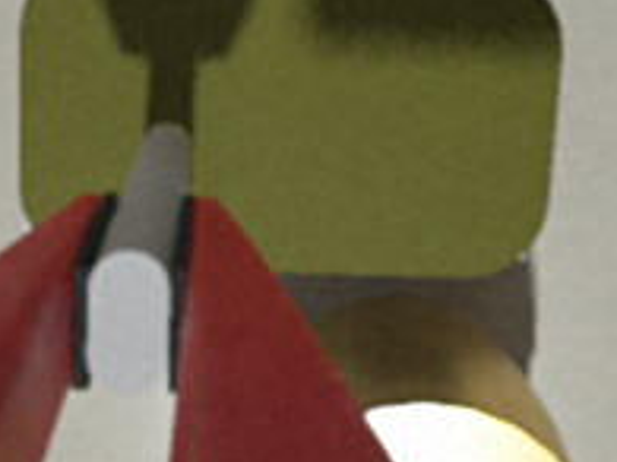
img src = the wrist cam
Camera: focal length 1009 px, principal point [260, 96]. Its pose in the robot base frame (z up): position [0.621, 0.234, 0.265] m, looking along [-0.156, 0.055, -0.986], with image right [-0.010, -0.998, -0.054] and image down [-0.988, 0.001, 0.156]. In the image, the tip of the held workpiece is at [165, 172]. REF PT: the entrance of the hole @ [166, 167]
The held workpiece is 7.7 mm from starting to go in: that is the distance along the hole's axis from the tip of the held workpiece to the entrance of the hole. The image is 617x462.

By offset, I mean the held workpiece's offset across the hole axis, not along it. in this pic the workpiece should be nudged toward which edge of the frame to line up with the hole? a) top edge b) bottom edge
b
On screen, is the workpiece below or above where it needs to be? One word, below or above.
above
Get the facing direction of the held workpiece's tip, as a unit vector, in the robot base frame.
[0.00, 0.09, -1.00]
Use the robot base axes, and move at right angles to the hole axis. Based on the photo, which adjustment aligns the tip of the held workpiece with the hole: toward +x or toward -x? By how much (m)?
0.001 m -x
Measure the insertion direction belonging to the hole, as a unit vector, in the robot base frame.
[0.00, 0.09, -1.00]
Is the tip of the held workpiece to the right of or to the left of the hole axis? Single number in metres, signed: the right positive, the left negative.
0.000
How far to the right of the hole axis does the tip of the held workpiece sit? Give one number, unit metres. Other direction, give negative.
0.000
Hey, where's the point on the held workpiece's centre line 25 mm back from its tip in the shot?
[155, 213]
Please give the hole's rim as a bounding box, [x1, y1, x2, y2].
[141, 123, 191, 211]
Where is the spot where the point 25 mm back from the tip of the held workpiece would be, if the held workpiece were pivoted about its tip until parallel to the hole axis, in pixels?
[155, 213]
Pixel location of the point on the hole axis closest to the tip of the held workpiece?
[164, 178]
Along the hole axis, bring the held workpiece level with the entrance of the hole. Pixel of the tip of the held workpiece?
[168, 161]
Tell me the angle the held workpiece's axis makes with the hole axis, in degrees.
0
